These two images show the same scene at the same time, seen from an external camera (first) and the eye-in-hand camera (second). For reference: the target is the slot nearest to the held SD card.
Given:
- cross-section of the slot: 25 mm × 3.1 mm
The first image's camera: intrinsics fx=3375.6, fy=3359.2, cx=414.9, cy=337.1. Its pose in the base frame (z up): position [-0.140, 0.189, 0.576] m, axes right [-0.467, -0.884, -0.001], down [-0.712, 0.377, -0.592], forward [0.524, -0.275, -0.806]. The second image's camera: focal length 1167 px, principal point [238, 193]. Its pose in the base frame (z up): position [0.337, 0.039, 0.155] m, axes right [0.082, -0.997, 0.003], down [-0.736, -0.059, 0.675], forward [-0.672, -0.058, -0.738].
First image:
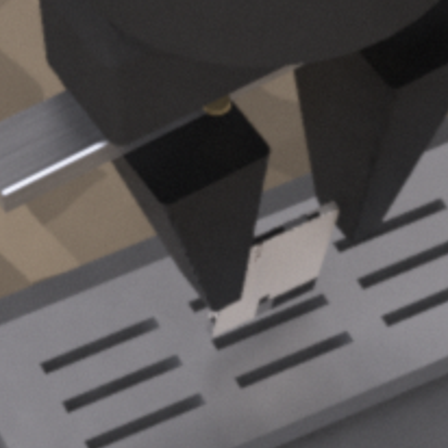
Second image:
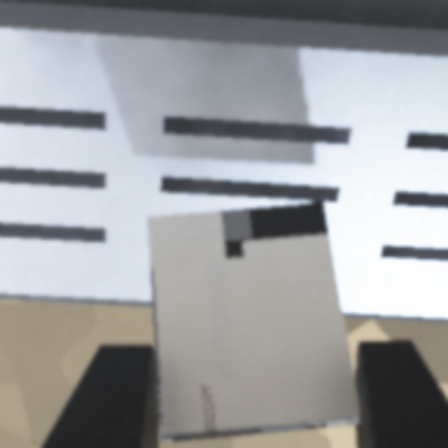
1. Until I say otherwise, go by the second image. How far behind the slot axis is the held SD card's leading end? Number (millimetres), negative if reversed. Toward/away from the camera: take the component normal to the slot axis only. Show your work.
The second image: leading end at [235, 212], slot at [250, 189]
The first image: leading end at [259, 309], slot at [270, 321]
Let g be the gap along the axis, d the offset away from the second image's camera, and s the offset to the right in the second image
s ≈ -2.0 mm
In the second image it looks 3.1 mm out along the axis: 0.67 g + 0.74 d + 0.01 s = 3.1
In the first image it looks 2.5 mm out along the axis: 0.6 g - 0.7 d + 0.39 s = 2.5
Solving: g = 5.1 mm, d = -0.4 mm
Final answer: -0.4
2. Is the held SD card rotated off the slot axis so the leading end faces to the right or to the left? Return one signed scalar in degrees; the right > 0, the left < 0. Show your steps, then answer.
Leading end at [235, 212]
30 mm back along its center line: [259, 415]
If it were straight, that would be at [236, 389]
The difference has a component of 22.8 px to the right
At about 8.43 px/mm, that's 22.8 / 8.43 = 2.7 mm
Its tail end leans asin(2.7 / 30) = 5° that way, so its leading end points to the left
Final answer: -5
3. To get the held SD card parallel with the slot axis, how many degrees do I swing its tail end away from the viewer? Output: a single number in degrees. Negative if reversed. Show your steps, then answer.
Leading end at [235, 212]
30 mm back along its center line: [259, 415]
If it were straight, that would be at [236, 389]
The difference has a component of 31.7 px away from the viewer
At about 5.21 px/mm, that's 31.7 / 5.21 = 6.1 mm
Its tail end leans asin(6.1 / 30) = 12° that way, so its leading end points toward the viewer
Final answer: -12
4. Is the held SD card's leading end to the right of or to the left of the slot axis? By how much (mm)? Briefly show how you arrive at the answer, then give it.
Leading end at [235, 212], slot at [250, 189]
Gap along the axis ≈ 5.0 mm
Pushed straight in, it lands at [235, 187]
Its miss has a component of 14.7 px to the left
Scale that way ≈ 7.2 px/mm
Offset = 14.7 / 7.2 = 2.0 mm
Final answer: Left, 2.0 mm
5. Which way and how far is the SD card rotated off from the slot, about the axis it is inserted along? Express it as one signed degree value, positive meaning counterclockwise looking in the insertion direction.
+6°
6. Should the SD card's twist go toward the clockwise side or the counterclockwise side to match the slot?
clockwise
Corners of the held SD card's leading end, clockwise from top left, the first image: [205, 329], [307, 282], [313, 290], [211, 338]
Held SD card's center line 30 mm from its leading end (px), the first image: [282, 233]
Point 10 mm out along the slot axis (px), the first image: [268, 291]
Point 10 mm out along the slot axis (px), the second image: [251, 240]
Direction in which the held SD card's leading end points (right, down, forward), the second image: [-0.10, -0.81, 0.58]
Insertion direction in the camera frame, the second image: [0.00, -0.67, 0.74]
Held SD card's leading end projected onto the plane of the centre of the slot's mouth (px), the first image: [260, 324]
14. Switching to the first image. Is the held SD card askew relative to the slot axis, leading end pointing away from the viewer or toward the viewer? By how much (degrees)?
Away, 8 deg
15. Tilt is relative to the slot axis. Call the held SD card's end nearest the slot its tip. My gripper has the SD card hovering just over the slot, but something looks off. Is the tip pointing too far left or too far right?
Too far left.
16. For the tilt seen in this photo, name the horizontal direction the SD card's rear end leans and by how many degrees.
Right, 10°
